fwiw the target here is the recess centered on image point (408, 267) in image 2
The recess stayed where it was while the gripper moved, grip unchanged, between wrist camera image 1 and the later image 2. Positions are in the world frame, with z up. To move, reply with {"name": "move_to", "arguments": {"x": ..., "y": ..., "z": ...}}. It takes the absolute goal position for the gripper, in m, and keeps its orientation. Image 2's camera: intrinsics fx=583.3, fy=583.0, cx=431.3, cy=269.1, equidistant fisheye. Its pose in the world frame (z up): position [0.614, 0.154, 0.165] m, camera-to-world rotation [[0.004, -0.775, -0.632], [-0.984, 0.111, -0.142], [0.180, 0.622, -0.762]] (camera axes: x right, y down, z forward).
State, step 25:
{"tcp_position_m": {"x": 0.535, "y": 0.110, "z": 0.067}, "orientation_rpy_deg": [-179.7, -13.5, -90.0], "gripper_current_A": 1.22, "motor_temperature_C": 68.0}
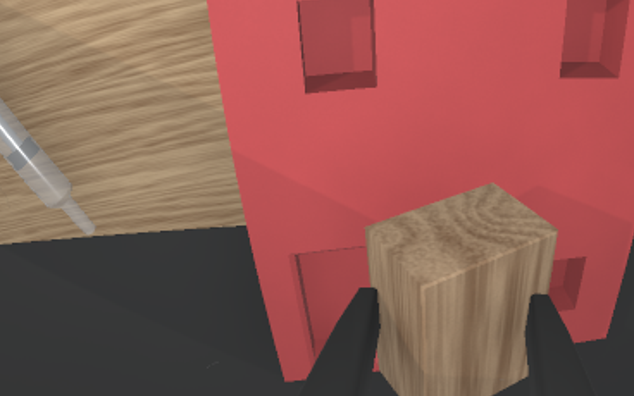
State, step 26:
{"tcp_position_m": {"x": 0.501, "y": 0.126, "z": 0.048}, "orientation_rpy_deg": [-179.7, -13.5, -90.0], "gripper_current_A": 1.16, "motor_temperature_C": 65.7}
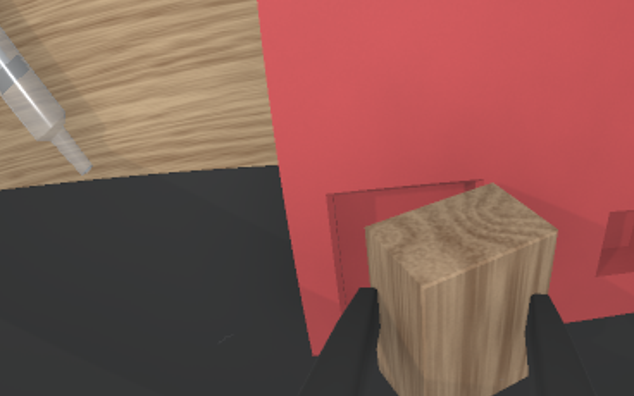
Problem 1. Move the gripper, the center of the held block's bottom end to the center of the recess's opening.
{"name": "move_to", "arguments": {"x": 0.498, "y": 0.132, "z": 0.038}}
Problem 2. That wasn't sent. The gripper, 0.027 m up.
{"name": "move_to", "arguments": {"x": 0.501, "y": 0.126, "z": 0.075}}
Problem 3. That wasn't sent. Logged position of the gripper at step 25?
{"x": 0.535, "y": 0.110, "z": 0.067}
